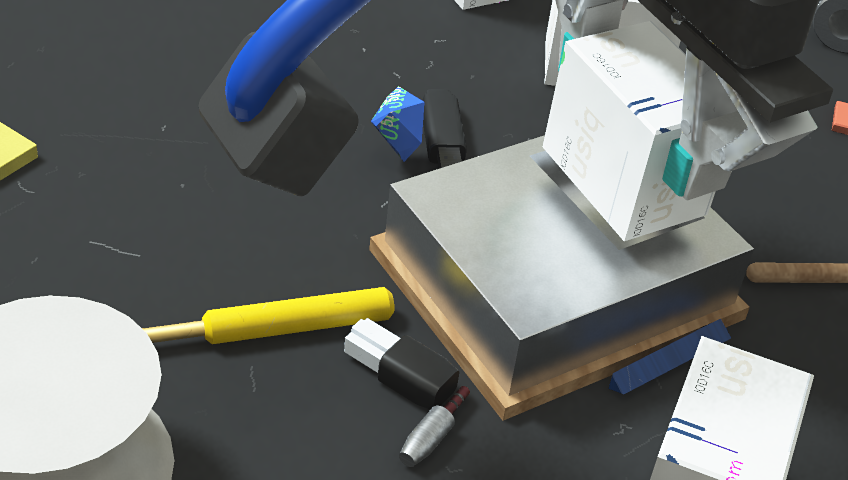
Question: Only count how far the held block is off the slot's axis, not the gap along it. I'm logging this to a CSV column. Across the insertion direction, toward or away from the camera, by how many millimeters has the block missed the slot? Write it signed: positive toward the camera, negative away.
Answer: 6
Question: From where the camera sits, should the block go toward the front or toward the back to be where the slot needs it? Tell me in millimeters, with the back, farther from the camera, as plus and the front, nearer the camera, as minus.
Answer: +6 mm
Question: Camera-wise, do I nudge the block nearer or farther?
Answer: farther
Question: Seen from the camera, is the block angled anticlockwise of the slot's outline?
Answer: No
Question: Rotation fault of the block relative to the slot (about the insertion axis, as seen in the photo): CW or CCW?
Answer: CW
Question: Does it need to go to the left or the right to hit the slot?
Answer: left
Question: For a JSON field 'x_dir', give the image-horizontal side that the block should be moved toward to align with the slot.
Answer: left
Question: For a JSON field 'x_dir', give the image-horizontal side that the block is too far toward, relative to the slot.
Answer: right
